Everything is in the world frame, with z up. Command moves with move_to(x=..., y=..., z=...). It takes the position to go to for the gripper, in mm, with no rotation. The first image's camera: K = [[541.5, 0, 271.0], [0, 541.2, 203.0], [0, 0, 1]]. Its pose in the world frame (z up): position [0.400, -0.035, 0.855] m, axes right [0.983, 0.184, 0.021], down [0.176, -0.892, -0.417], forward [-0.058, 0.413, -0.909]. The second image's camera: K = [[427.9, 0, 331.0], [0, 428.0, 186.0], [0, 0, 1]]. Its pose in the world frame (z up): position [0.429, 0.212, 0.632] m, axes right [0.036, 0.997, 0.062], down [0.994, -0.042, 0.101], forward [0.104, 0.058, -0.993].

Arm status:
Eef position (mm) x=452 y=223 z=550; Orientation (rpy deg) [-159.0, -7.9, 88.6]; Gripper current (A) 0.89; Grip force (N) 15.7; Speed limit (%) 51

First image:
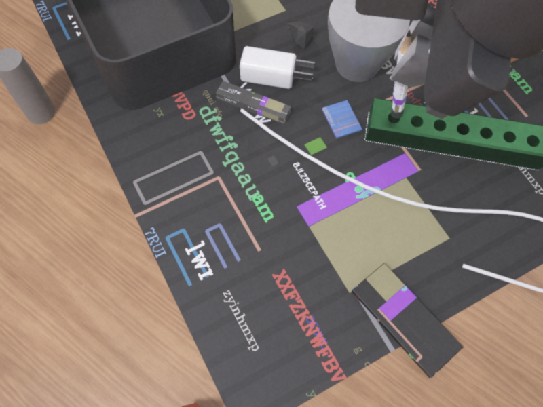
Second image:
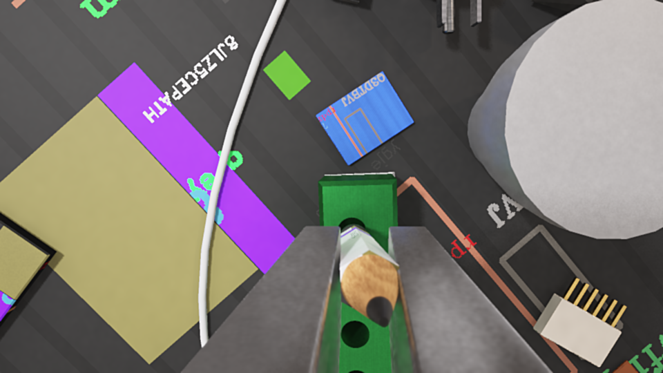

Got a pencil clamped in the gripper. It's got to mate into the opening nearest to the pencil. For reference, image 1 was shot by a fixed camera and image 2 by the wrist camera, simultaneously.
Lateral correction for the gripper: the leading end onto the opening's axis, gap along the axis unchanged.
move_to(x=451, y=222, z=550)
